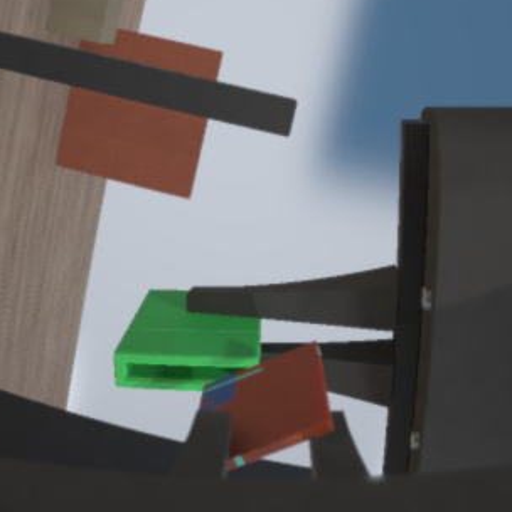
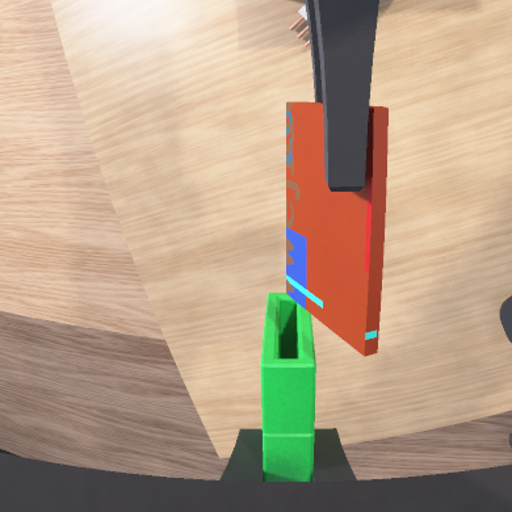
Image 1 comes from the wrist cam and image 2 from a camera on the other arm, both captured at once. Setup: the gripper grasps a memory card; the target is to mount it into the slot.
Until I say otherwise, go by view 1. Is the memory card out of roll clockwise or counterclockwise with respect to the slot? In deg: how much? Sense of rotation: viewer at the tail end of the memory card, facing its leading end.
counterclockwise, 25.1°

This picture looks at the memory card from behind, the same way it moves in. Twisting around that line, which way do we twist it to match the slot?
Clockwise.

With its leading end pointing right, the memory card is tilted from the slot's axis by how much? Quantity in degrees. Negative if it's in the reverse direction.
-0.2

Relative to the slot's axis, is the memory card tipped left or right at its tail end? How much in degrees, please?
right, 0.2°

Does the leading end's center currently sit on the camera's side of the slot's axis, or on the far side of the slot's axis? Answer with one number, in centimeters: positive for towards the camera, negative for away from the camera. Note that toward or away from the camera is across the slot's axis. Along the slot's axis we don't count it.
+0.82

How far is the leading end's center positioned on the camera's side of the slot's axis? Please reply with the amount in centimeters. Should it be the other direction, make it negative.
+0.82

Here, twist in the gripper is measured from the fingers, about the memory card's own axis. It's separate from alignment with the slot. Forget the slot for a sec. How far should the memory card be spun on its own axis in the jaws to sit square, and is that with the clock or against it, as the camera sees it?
25.1 degrees with the clock

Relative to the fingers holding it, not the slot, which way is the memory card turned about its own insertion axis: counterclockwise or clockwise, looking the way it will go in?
Counterclockwise

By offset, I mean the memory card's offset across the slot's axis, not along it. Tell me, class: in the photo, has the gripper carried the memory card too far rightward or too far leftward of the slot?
It has carried it too far rightward.

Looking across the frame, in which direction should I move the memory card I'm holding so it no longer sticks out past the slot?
To the left.

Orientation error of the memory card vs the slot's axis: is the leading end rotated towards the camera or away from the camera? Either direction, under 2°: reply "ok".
ok
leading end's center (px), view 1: (261, 367)
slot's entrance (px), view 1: (185, 373)
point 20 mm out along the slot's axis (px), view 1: (171, 419)
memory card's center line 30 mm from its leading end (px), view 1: (258, 447)
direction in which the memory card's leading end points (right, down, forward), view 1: [0.04, -0.02, 1.00]
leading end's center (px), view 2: (326, 321)
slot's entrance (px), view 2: (288, 323)
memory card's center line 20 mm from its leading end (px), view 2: (329, 190)
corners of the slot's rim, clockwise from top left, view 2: (279, 296), (296, 296), (299, 356), (277, 356)
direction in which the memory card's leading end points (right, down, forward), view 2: [0.00, 0.98, 0.18]
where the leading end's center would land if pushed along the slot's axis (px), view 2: (325, 367)
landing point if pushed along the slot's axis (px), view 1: (261, 351)
